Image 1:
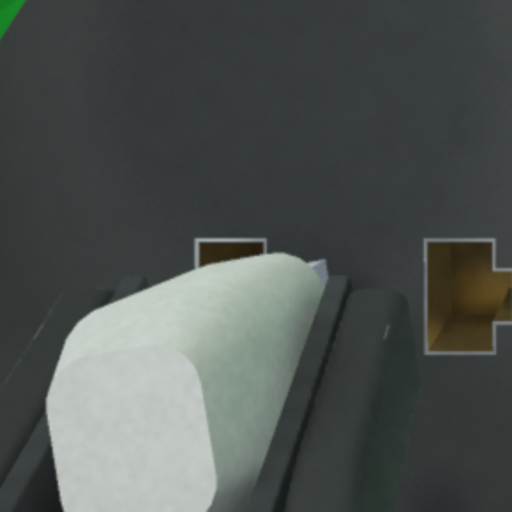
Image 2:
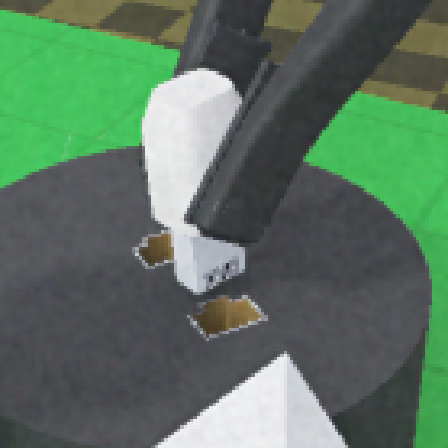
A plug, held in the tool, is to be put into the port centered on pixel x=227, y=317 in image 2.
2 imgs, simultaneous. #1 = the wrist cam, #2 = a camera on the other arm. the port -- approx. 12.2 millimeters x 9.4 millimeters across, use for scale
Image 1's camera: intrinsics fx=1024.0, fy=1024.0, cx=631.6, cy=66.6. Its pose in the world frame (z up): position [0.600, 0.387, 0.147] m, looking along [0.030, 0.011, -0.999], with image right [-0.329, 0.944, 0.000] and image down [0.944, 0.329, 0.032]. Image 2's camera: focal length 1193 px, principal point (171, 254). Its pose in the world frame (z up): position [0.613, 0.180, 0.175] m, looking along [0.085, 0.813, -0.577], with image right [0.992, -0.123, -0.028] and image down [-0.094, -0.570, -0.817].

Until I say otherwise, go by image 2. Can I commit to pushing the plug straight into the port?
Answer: Not yet. Tilt the plug's back end 4 deg to the right, pivoting on its tip. Turn it 10 deg clockwise, as seen from its back end. Shift the plug 2.9 mm to the right and 8.7 mm nearer to the camera. Then slide it straight in.
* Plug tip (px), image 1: (304, 318)
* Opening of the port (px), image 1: (231, 296)
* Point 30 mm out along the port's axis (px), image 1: (86, 391)
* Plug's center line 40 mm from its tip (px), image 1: (132, 442)
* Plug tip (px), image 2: (211, 275)
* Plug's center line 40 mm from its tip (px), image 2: (192, 89)
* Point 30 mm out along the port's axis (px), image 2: (226, 180)
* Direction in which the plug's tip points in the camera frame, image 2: [0.10, 0.81, 0.58]
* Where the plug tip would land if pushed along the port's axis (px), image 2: (211, 289)
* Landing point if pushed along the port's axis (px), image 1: (314, 310)
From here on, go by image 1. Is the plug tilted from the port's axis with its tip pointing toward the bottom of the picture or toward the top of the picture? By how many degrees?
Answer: Down, 4 deg
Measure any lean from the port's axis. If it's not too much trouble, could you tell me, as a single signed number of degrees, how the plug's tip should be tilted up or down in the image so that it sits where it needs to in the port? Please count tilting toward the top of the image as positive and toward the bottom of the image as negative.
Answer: +4°
